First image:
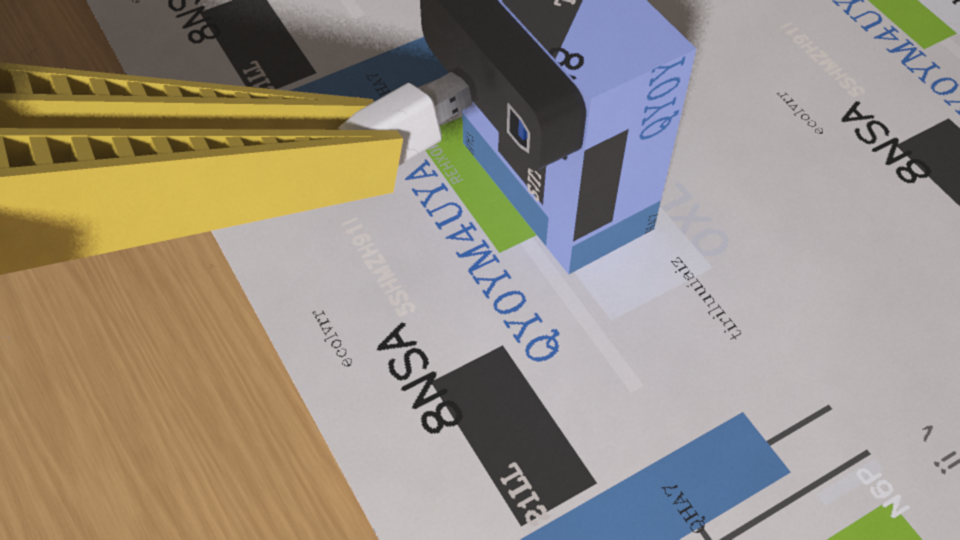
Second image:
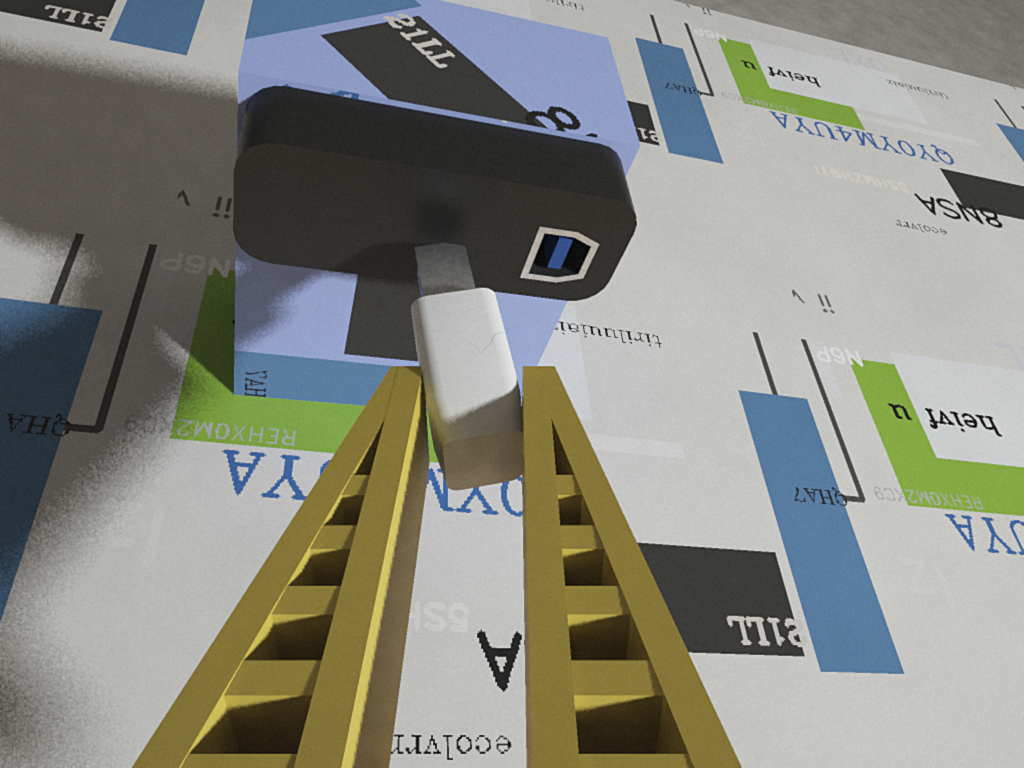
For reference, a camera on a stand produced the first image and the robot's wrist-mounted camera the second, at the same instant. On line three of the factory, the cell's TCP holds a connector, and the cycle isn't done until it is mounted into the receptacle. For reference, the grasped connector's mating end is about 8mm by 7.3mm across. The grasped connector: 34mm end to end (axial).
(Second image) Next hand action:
Tilt the connector's tail end 6 degrees left and 2 degrees closer to the camera, pivoting on its tip. Roll it 15 degrees clockwise, as seen from its tail end. Move the connector 18.1 mm right and 6.4 mm farther from the camera. Then push it straight in.
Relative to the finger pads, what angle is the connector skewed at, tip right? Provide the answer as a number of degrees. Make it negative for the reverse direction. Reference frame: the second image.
-12
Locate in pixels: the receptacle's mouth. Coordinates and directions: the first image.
(518, 130)
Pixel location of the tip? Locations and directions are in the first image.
(463, 89)
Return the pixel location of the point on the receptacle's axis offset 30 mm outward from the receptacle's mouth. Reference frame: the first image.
(413, 179)
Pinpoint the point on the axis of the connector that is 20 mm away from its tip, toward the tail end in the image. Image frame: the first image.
(400, 126)
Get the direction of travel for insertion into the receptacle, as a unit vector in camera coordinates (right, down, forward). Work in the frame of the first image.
[0.85, -0.44, 0.30]
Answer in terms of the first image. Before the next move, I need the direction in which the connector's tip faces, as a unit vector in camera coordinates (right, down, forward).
[0.78, -0.52, 0.35]
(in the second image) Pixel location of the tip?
(441, 261)
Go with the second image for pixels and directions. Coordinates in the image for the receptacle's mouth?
(560, 257)
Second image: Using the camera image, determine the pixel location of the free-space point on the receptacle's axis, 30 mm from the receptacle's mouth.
(588, 413)
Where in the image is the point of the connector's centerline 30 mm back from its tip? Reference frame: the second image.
(478, 431)
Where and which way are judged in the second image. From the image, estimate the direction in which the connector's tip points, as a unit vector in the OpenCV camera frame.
[-0.20, -0.80, 0.56]
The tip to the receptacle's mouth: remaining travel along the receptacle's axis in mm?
4.5 mm
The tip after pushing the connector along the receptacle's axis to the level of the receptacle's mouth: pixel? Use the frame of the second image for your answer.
(439, 240)
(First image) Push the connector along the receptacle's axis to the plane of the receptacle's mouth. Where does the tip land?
(477, 82)
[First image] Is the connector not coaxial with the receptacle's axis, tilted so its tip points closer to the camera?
No
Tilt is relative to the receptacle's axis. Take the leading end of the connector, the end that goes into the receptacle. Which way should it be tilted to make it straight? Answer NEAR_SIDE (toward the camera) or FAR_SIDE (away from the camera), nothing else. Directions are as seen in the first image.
NEAR_SIDE
